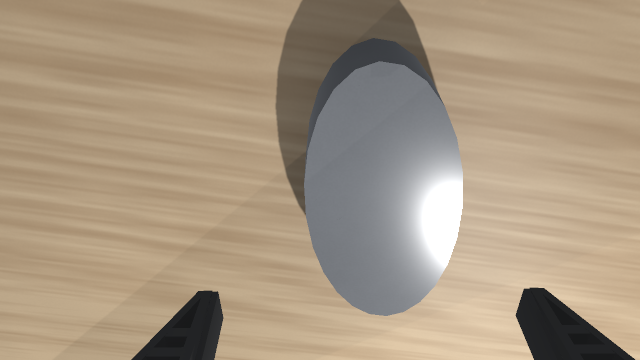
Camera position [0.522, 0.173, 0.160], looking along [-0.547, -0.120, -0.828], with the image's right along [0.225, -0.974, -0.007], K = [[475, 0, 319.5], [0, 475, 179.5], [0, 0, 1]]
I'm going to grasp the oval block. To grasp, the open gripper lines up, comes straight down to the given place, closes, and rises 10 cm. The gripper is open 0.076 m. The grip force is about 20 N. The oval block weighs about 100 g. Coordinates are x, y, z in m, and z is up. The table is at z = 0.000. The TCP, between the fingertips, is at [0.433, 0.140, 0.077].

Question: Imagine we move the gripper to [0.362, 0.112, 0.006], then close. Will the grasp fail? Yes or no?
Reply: Yes
